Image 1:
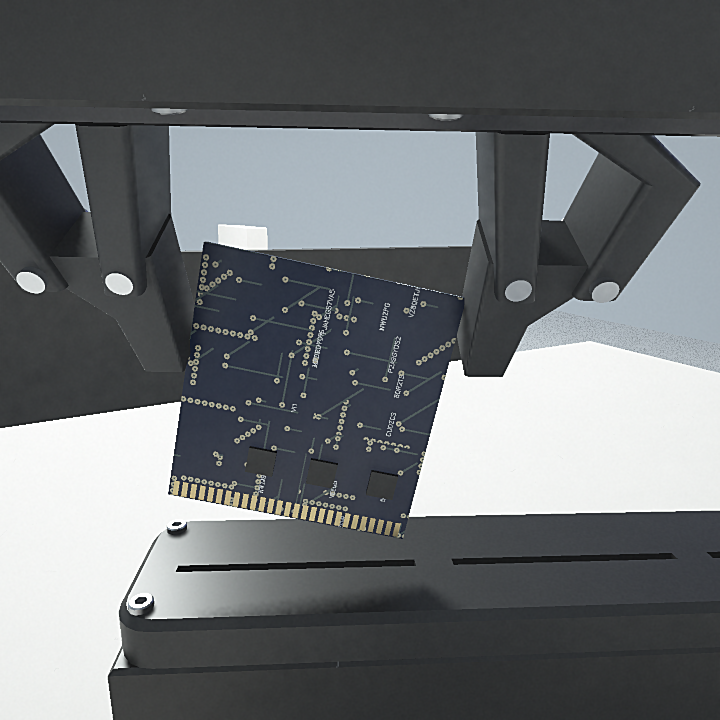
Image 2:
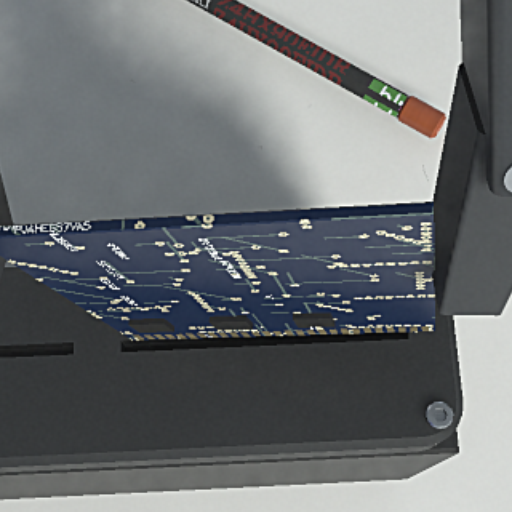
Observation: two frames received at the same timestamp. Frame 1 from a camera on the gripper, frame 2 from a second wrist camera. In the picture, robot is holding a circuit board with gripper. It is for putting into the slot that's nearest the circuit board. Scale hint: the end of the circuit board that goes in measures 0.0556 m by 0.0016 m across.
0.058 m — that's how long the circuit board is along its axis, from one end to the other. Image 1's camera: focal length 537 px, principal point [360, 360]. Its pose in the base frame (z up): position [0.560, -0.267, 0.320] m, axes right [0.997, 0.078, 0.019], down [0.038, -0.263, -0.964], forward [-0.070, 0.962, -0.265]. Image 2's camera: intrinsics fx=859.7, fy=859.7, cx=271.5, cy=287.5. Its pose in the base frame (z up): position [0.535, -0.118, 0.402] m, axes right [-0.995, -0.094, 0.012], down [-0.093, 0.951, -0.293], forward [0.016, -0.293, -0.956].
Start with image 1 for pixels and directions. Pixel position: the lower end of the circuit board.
[287, 515]

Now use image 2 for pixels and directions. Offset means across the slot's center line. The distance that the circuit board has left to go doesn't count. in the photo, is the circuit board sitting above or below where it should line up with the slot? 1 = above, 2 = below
2

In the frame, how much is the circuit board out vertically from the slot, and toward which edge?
1.5 mm, toward the bottom edge

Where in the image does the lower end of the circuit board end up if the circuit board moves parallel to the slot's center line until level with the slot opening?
[277, 347]

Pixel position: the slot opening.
[265, 339]

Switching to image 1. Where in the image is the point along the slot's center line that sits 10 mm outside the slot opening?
[297, 528]

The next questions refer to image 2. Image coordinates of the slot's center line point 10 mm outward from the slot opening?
[265, 326]

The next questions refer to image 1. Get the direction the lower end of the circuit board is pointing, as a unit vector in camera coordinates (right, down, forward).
[-0.21, 0.95, 0.24]

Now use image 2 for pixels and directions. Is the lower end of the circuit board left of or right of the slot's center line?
right

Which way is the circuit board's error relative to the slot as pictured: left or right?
Right

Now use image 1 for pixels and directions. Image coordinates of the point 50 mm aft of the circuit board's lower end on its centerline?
[329, 309]

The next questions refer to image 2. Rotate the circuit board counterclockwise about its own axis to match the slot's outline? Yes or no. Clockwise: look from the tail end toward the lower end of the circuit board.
yes

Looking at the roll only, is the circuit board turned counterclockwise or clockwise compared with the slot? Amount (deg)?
clockwise, 4°

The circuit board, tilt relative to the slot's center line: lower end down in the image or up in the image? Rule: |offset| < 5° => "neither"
neither

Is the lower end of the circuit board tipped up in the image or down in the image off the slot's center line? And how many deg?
up, 1°

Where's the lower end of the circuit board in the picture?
[279, 331]

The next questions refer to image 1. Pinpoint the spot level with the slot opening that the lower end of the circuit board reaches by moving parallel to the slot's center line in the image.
[288, 561]

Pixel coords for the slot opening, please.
[297, 565]

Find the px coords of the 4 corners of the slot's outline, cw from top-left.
[178, 565], [414, 559], [416, 565], [175, 572]

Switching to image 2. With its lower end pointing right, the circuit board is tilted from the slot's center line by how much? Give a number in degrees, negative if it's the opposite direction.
11

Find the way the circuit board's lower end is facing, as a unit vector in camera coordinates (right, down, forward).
[0.18, 0.27, 0.95]

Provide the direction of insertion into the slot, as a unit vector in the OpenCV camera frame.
[-0.01, 0.29, 0.96]

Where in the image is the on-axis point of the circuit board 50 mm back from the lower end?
[210, 243]

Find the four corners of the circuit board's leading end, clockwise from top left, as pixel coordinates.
[137, 331], [430, 322], [430, 331], [136, 340]
